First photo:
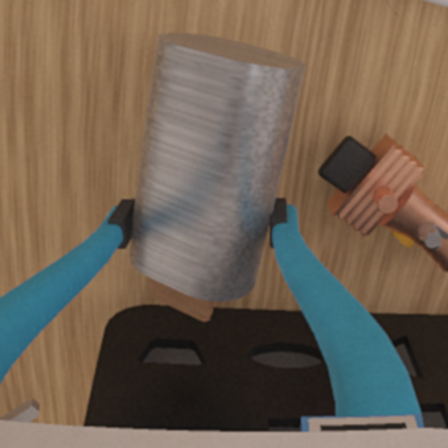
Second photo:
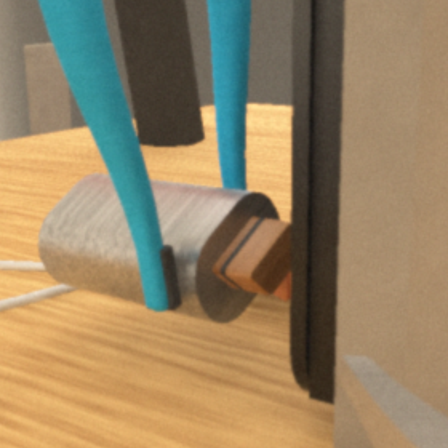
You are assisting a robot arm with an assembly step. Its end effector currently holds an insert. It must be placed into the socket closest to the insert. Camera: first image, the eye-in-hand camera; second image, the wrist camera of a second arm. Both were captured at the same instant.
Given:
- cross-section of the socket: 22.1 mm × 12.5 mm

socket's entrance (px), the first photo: (172,351)
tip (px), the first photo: (187,301)
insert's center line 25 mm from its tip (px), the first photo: (198,230)
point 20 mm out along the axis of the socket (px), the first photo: (173,301)
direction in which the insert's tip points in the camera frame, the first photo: [-0.21, 0.86, 0.46]
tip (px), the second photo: (277,263)
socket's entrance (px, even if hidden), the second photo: (339,280)
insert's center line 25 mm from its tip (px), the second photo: (207,251)
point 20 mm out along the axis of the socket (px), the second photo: (271,268)
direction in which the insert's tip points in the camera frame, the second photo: [0.74, 0.16, -0.65]
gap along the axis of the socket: 20.7 mm
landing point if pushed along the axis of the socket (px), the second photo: (347,275)
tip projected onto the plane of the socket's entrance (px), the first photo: (185,351)
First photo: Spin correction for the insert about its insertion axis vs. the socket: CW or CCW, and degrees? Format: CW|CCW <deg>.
CCW 31
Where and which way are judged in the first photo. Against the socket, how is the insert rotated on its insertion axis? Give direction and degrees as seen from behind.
Clockwise 31°
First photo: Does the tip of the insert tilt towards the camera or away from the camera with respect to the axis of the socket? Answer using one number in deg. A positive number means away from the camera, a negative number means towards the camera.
-1
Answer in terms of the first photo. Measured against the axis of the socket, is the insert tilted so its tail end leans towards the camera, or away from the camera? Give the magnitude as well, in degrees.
1 deg away
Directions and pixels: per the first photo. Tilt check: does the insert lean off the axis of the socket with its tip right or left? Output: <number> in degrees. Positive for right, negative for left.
-6
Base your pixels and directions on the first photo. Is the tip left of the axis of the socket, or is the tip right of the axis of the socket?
right
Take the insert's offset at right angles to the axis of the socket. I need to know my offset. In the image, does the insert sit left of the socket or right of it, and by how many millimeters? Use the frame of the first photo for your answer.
Right of it, 4.3 mm
